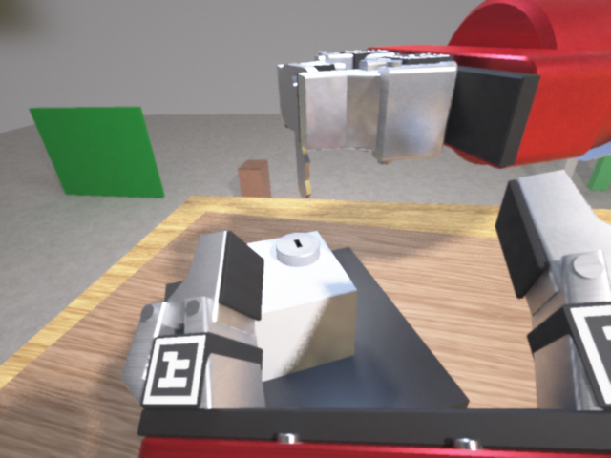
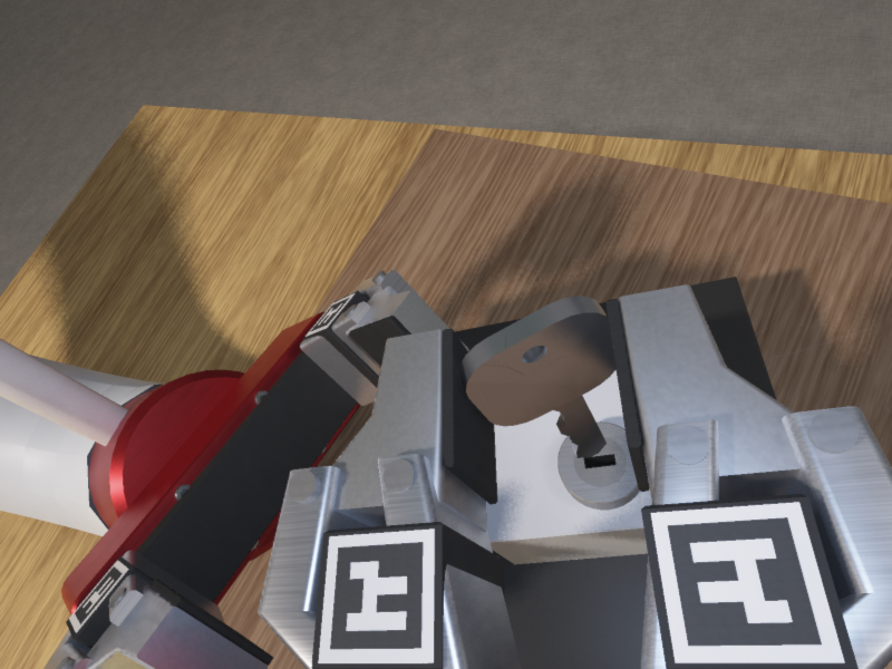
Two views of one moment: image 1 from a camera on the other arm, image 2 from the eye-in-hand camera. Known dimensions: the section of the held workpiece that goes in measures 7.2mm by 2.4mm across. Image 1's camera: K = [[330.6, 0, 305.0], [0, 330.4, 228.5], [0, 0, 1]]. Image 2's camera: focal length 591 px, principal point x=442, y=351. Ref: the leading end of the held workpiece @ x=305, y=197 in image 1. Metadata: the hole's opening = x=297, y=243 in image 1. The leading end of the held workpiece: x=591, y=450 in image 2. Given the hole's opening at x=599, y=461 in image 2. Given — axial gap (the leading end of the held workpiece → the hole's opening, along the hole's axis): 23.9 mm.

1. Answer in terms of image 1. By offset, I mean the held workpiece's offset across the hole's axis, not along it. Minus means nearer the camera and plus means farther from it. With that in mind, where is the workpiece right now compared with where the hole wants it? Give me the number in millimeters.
+1.0 mm
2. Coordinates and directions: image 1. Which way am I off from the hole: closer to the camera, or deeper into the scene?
Deeper into the scene.
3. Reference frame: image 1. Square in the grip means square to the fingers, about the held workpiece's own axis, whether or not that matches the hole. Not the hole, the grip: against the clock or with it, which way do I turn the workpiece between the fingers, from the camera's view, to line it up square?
with
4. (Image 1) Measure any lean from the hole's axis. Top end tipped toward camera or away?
toward
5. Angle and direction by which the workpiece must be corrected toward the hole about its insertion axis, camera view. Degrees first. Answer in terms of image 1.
19° clockwise
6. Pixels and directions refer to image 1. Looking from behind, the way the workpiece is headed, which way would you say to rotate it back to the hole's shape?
Clockwise.
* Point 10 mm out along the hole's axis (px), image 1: x=296, y=225
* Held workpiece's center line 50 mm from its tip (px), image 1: x=299, y=78
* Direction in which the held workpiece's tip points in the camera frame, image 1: [0.05, 0.83, 0.56]
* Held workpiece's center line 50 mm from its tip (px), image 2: x=529, y=344
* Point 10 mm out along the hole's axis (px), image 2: x=595, y=449
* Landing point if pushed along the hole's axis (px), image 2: x=602, y=479
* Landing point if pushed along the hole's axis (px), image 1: x=307, y=241
